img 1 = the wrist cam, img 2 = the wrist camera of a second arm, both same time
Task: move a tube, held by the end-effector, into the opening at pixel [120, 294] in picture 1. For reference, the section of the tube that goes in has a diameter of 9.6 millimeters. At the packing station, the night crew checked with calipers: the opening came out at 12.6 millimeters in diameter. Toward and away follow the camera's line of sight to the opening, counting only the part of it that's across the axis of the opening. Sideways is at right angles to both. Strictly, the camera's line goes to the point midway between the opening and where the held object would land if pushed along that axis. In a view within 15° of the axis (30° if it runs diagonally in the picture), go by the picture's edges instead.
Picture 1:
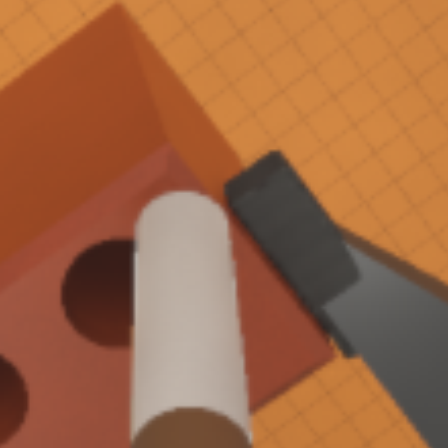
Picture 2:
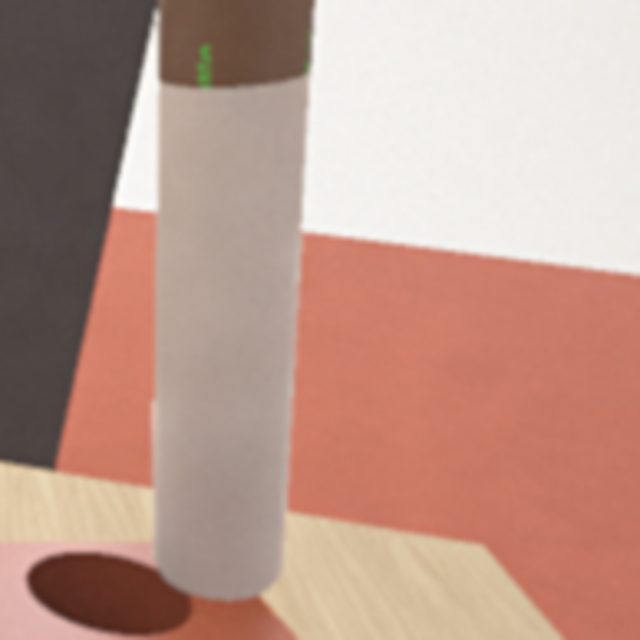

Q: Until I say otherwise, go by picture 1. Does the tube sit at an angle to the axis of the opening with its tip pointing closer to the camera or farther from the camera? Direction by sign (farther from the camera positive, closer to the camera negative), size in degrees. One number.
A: -5
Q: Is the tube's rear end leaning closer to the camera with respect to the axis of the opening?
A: No
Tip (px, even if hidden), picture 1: (182, 229)
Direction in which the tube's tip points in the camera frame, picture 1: [0.11, -0.37, 0.92]
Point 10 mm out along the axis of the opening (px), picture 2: (123, 478)
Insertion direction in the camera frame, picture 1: [0.02, -0.27, 0.96]
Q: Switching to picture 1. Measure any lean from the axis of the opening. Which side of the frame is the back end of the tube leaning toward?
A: Left
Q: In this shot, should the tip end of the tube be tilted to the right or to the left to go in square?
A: It should be tilted to the left.
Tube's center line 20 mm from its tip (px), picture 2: (223, 344)
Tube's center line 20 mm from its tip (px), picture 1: (186, 327)
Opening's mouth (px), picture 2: (107, 591)
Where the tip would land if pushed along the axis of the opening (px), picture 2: (214, 576)
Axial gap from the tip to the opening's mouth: 1 mm
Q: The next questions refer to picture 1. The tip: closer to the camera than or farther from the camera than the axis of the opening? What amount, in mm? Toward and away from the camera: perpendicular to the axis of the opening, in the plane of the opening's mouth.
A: 6 mm closer
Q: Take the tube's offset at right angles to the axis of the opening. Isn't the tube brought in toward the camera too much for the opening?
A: Yes
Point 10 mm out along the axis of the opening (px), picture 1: (127, 333)
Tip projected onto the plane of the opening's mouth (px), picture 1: (181, 227)
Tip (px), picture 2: (216, 568)
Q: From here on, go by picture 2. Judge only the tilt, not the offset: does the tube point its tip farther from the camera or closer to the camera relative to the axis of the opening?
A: Farther
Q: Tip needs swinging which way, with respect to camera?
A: Toward the camera.
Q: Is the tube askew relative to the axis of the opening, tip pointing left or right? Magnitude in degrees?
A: 6° right
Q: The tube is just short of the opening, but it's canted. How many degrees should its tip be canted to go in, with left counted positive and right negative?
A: +6°
